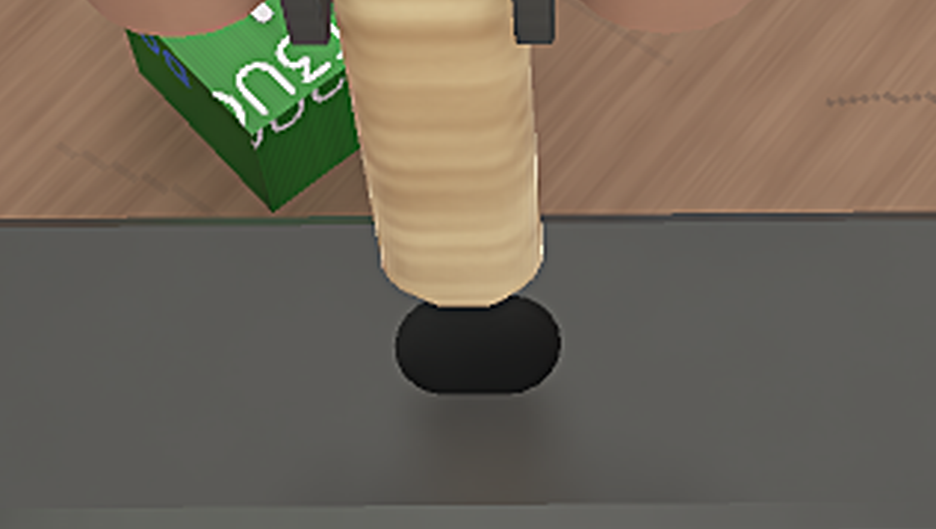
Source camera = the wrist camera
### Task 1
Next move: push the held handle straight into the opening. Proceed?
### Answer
Yes. It's lined up and straight, so guide it straight in.
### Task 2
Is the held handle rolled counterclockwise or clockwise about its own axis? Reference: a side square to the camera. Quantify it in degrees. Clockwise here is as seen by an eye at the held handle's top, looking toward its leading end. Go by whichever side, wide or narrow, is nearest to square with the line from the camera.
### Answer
clockwise, 8°
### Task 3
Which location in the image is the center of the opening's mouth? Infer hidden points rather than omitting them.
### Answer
(477, 344)
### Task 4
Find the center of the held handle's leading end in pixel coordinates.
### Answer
(465, 279)
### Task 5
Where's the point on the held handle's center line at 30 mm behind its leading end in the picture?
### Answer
(434, 34)
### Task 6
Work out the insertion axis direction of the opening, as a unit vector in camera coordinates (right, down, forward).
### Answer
[0.00, 0.54, 0.84]
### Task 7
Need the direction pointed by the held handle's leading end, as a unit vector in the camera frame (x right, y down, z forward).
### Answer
[0.01, 0.54, 0.84]
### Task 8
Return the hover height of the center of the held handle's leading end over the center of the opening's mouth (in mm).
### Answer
9.4 mm
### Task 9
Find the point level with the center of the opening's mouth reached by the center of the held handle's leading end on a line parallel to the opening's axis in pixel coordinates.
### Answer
(473, 340)
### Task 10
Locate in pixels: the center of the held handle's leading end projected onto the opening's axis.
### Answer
(470, 283)
